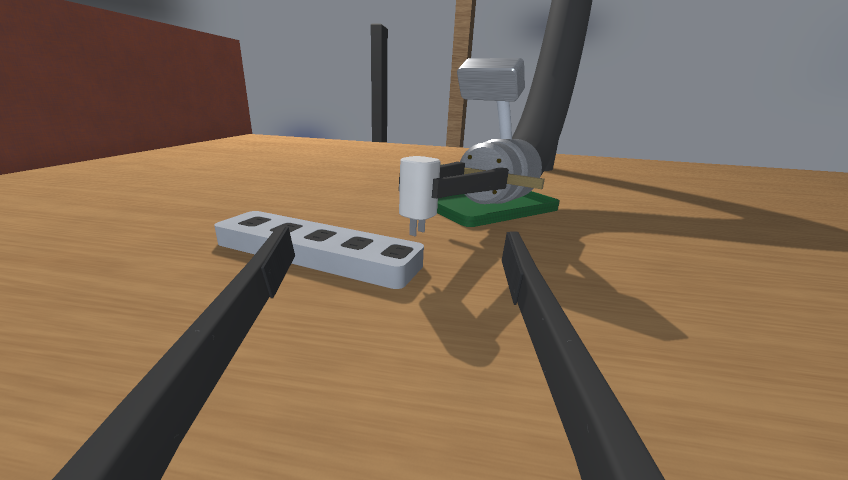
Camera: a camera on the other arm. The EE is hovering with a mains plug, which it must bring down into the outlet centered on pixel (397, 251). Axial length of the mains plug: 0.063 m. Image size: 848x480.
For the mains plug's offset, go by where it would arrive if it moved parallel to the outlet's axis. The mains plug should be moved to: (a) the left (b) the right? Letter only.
a
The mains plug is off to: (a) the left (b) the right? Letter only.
b
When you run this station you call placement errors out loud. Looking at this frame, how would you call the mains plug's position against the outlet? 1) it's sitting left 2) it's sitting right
2
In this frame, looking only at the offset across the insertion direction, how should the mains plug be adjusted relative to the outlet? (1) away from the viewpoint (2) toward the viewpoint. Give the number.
2
